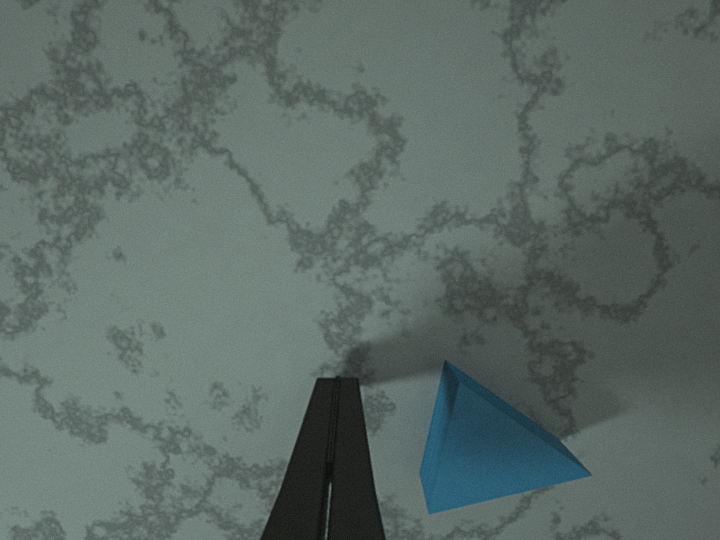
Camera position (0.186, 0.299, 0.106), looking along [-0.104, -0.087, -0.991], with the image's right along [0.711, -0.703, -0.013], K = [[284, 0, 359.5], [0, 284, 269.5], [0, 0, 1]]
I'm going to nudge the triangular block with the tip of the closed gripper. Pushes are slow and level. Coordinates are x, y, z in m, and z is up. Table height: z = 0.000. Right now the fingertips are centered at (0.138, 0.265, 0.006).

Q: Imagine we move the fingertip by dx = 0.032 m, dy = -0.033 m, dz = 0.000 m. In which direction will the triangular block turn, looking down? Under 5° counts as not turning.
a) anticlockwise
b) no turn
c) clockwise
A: c

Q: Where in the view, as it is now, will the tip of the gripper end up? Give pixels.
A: (460, 390)
